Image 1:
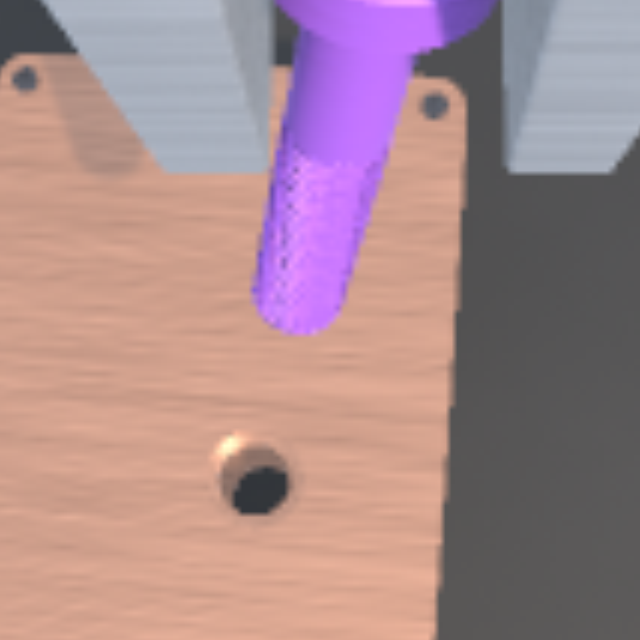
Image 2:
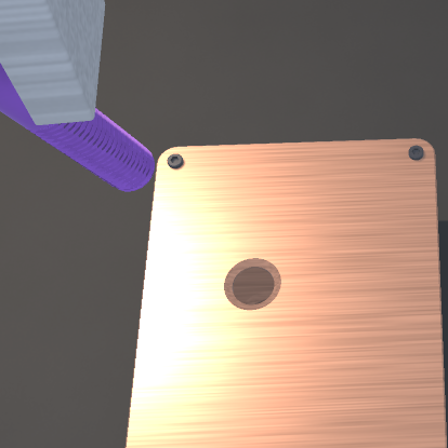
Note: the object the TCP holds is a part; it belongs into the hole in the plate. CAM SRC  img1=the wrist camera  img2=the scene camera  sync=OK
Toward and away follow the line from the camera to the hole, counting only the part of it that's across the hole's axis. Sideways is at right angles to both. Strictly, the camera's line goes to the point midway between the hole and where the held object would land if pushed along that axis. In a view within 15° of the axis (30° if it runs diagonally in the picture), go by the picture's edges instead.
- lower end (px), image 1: (297, 294)
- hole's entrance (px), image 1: (254, 478)
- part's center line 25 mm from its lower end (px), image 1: (325, 177)
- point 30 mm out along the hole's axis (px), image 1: (236, 446)
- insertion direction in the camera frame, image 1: [0.00, 0.31, 0.95]
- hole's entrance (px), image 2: (252, 283)
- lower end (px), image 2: (131, 168)
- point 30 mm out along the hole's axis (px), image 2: (231, 233)
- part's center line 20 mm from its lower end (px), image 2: (84, 133)
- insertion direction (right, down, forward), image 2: [-0.02, 0.48, 0.88]
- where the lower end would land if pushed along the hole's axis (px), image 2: (212, 317)
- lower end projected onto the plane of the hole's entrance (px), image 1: (324, 425)
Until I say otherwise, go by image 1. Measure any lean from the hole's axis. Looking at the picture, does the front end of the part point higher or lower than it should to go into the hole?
lower
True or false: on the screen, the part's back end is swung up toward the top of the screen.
True
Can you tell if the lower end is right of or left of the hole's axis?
right
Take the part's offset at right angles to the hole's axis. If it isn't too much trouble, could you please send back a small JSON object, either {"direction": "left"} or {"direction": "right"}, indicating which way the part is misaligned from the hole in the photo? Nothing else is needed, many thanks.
{"direction": "right"}
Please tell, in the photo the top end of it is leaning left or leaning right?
right
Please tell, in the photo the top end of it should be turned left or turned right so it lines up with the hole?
left
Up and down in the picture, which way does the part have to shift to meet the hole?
Down
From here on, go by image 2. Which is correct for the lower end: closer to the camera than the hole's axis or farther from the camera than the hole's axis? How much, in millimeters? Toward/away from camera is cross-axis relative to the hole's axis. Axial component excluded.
3.9 mm closer
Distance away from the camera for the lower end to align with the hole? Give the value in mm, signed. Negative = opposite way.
3.9
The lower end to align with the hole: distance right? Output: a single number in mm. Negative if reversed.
13.0
